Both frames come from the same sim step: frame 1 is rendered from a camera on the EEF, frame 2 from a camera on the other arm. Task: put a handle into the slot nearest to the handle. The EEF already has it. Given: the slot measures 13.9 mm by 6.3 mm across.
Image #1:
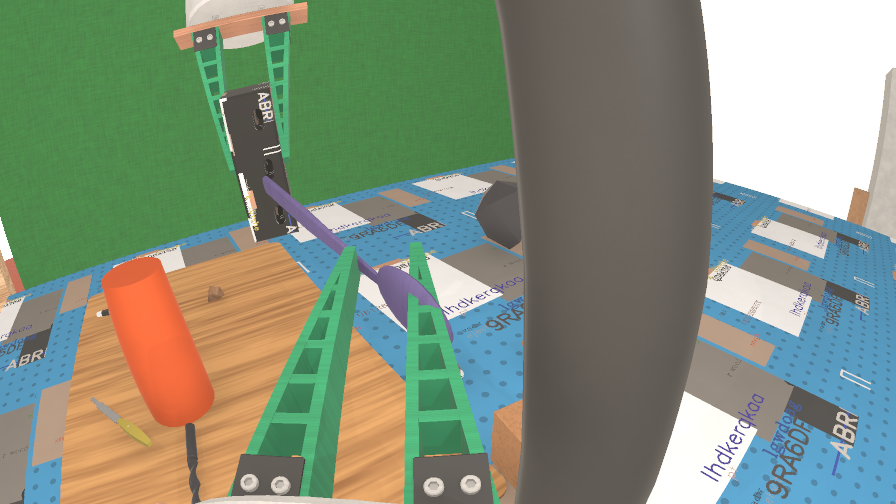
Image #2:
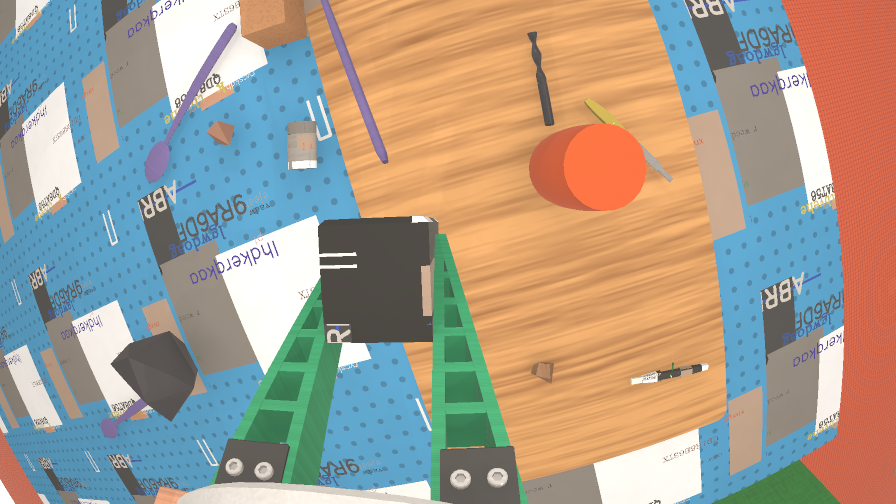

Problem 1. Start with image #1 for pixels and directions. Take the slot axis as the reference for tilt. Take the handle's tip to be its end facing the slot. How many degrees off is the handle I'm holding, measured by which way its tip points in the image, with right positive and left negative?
-20.1°
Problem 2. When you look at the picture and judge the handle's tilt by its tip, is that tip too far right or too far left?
The tip is too far left.
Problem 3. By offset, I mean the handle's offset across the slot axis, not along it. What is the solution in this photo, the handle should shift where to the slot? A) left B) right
B
